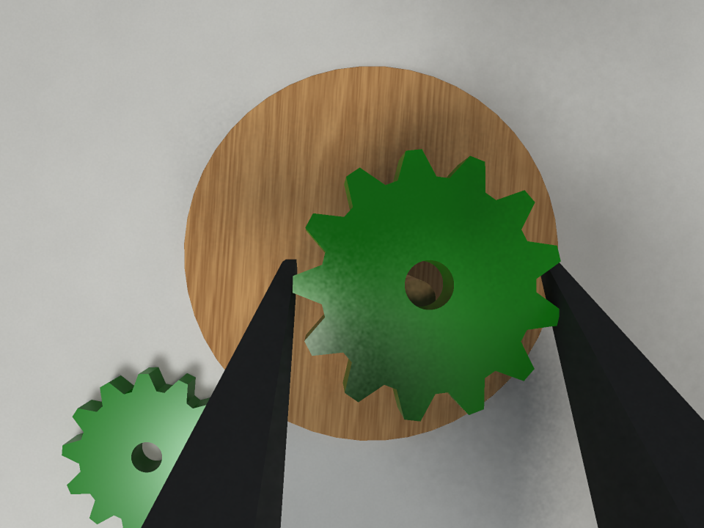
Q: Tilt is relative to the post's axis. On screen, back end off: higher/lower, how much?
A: Higher, 2.2°
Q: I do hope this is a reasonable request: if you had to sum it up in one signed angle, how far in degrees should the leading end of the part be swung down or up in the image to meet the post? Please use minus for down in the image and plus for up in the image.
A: +2.2°
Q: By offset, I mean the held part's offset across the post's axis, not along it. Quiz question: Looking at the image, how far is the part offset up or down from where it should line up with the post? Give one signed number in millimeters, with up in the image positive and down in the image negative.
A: +4.3 mm
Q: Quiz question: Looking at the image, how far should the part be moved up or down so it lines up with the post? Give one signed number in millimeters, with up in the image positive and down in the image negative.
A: -4.3 mm
